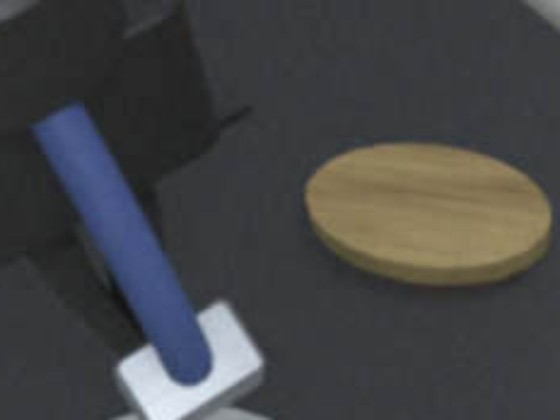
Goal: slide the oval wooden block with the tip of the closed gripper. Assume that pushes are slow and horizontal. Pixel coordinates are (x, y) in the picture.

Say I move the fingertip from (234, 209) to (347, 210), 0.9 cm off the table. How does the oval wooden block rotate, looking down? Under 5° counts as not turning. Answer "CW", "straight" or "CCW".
straight
